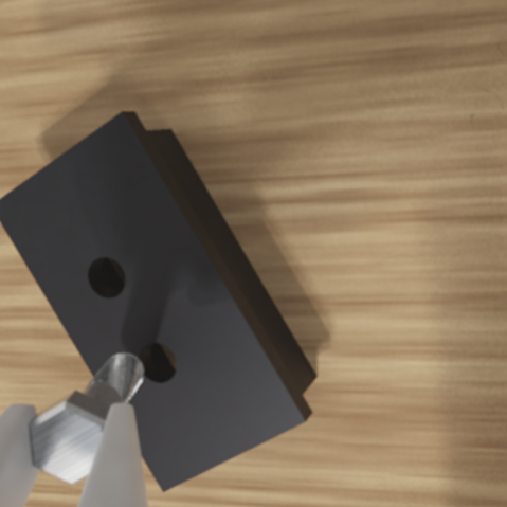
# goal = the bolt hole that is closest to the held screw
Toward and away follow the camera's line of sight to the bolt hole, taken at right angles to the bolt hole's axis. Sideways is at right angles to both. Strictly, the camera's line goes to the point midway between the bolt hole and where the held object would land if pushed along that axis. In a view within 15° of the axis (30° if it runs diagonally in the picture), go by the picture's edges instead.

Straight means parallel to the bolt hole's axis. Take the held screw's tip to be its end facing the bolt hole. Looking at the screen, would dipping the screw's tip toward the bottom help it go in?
Yes
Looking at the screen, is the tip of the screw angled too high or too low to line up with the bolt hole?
Too high
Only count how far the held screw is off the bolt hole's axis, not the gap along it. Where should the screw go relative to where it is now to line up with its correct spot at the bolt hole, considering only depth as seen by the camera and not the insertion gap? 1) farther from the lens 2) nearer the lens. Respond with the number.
2
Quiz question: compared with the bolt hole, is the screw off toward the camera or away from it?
Away from it
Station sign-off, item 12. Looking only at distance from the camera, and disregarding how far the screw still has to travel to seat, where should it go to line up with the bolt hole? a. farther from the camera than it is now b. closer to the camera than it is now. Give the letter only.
b
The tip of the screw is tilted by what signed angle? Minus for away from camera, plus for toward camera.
-13°
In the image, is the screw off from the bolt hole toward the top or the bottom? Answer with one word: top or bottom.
top
